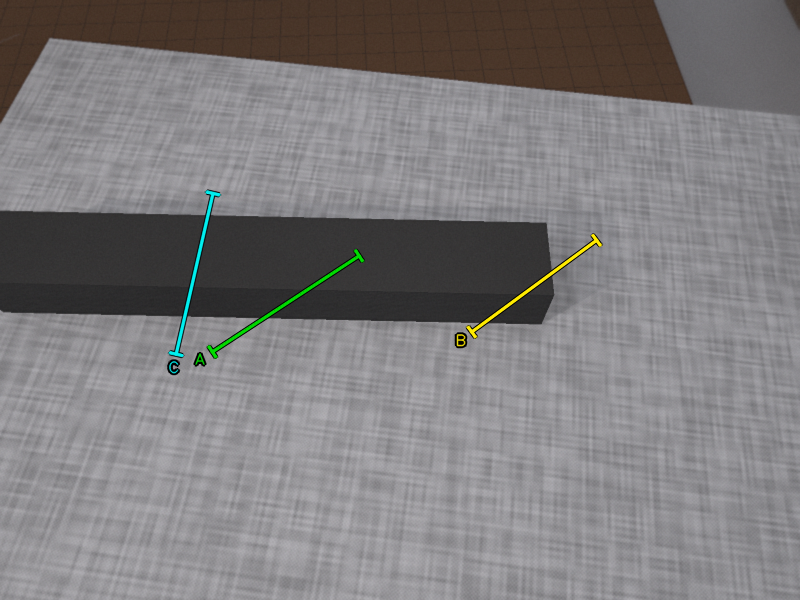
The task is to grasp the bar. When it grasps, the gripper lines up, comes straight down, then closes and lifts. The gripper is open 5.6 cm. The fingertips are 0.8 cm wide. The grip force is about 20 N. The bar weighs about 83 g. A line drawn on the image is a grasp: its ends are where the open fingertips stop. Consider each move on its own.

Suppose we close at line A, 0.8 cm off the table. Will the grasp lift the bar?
No

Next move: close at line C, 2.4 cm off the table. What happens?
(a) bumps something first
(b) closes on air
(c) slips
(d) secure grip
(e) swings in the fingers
b
